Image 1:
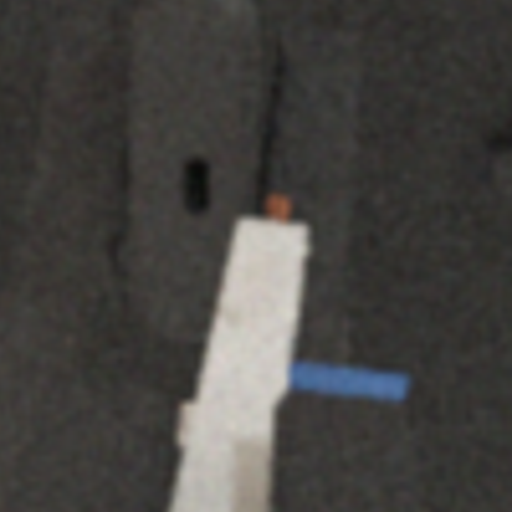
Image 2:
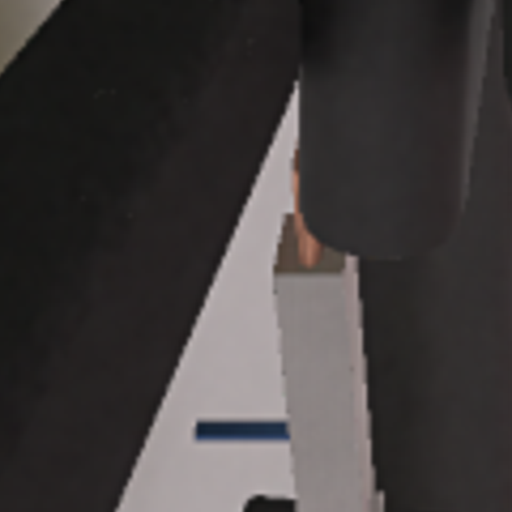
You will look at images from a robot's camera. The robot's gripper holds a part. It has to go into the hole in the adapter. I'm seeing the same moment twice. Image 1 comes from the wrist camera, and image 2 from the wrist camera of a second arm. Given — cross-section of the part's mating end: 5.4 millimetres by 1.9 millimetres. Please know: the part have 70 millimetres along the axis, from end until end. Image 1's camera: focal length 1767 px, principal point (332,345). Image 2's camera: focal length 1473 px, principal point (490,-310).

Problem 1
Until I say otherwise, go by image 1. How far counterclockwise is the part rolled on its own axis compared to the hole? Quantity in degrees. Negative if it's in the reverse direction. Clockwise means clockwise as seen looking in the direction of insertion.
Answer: -3
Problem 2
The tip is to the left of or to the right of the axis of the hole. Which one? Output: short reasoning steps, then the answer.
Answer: Tip at (276,220), hole at (195,187)
Gap along the axis ≈ 3.8 mm
Pushed straight in, it lands at (276,205)
Its miss has a component of 82.4 px right
Scale that way ≈ 10.12 px/mm
Offset = 82.4 / 10.12 = 8.1 mm
So: right
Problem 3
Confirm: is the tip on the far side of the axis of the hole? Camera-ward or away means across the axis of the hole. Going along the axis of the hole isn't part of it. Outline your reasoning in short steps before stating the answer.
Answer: Image 1: tip at (276,220), hole at (195,187)
Image 2: tip at (305,152), hole at (402,111)
Let g be the gap along the axis, d the offset away from image 1's camera, and s the offset to the right in image 1
s ≈ 8.1 mm
In image 1 it looks 2.1 mm out along the axis: 0.38 g + 0.93 d - 0.06 s = 2.1
In image 2 it looks 3.3 mm out along the axis: 0.79 g + 0.61 d - 0.05 s = 3.3
Solving: g = 3.7 mm, d = 1.3 mm
So: yes
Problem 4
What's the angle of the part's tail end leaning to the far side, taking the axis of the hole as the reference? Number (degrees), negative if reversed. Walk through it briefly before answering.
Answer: Tip at (276,220)
50 mm back along its center line: (228,478)
If it were straight, that would be at (270,490)
The difference has a component of 8.3 px to the near side
At about 11.88 px/mm, that's 8.3 / 11.88 = 0.7 mm
Its tail end leans asin(0.7 / 50) = 1° that way, so its tip points to the far side
So: -1
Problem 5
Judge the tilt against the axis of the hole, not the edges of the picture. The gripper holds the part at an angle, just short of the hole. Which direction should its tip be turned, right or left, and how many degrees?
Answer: Left, 4 degrees
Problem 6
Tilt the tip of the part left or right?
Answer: Left
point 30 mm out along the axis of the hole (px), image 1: (177,321)
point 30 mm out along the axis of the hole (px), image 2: (397,378)
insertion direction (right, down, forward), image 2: [0.04, -0.93, -0.37]
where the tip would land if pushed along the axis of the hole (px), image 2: (304,116)
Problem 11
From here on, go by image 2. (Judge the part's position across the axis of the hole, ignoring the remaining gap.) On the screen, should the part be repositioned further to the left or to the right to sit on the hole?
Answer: It should be repositioned further to the right.
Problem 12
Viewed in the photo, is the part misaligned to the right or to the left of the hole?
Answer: Left
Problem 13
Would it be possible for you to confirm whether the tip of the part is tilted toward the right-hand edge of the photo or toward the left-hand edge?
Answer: It is tilted toward the left-hand edge.
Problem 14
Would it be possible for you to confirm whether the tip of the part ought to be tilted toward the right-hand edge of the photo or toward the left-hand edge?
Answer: It ought to be tilted toward the right-hand edge.
